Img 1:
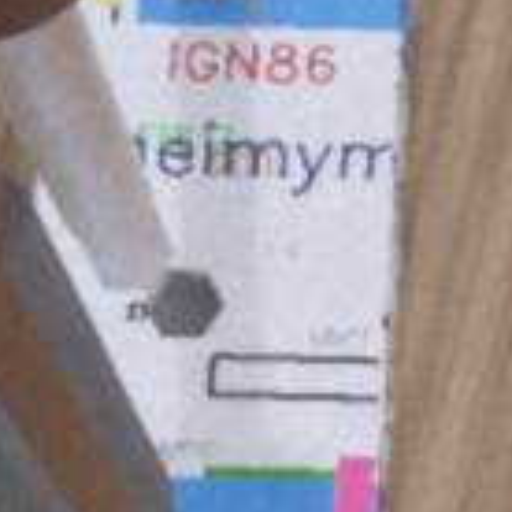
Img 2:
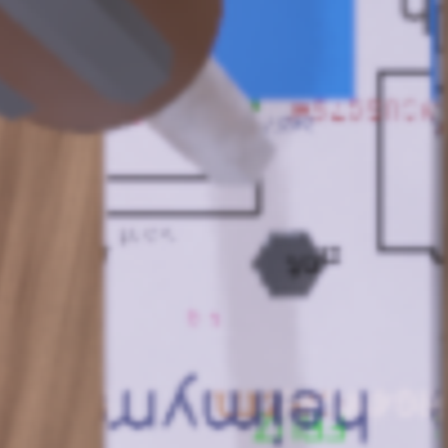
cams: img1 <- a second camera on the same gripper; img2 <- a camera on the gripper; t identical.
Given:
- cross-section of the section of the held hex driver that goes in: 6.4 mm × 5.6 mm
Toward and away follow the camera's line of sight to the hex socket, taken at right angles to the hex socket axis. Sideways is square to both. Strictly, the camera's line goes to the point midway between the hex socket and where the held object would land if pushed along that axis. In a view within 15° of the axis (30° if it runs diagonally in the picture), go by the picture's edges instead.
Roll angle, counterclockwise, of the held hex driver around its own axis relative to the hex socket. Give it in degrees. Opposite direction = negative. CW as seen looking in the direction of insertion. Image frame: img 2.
0

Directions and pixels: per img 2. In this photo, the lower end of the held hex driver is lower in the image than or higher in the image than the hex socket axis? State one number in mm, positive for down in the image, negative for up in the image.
-6

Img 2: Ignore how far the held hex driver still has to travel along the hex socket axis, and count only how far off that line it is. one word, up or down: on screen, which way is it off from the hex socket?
up

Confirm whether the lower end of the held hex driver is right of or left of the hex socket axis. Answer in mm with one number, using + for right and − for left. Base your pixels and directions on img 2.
0

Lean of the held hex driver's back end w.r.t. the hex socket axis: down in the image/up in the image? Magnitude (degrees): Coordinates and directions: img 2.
up, 1 deg
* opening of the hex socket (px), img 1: (183, 303)
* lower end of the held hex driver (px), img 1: (130, 256)
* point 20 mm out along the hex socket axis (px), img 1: (146, 207)
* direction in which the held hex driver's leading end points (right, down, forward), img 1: [0.00, 0.30, 0.95]
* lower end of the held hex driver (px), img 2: (236, 150)
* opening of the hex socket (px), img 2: (288, 264)
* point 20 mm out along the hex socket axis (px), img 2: (251, 236)
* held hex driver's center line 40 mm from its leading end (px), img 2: (125, 35)
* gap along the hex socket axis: 26 mm
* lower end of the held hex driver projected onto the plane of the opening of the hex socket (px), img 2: (286, 196)
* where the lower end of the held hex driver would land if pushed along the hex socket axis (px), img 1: (180, 374)
